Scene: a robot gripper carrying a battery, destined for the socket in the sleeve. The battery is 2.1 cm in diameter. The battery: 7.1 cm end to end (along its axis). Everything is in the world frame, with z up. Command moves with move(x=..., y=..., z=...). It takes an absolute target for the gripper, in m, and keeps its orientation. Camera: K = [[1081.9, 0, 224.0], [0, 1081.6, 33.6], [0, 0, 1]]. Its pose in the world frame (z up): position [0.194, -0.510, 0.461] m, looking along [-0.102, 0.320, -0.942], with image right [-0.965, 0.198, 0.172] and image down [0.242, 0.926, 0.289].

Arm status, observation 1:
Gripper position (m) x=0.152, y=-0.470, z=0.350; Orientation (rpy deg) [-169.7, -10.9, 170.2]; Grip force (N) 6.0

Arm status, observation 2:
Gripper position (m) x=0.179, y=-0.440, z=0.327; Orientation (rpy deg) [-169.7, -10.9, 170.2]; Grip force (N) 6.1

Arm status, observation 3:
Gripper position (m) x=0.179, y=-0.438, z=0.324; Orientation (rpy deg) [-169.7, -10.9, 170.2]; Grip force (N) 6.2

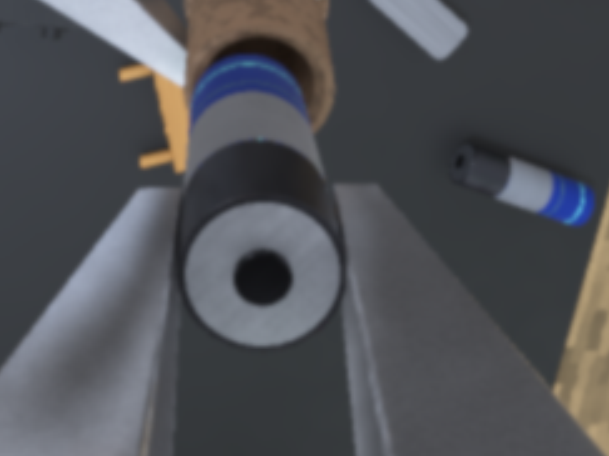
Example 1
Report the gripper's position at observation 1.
x=0.152, y=-0.470, z=0.350

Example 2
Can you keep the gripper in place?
move(x=0.179, y=-0.438, z=0.324)
